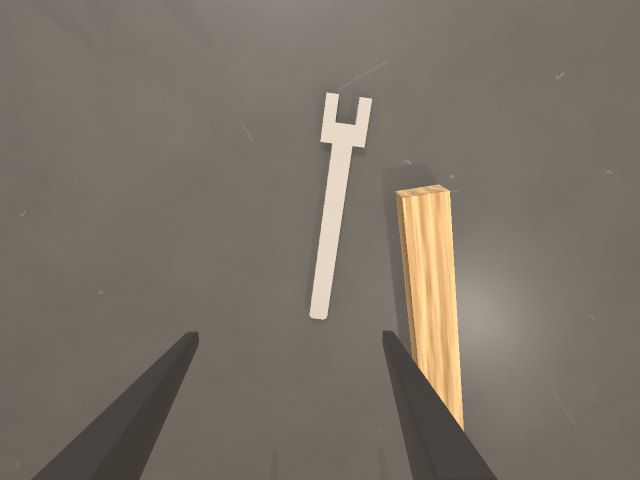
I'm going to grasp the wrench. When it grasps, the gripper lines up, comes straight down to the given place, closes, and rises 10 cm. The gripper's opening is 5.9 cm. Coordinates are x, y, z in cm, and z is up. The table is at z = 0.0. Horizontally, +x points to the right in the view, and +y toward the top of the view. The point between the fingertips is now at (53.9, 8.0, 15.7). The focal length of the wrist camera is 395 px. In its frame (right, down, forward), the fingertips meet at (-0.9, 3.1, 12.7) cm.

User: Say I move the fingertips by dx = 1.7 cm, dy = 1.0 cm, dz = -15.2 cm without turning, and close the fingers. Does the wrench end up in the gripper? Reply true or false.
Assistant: true
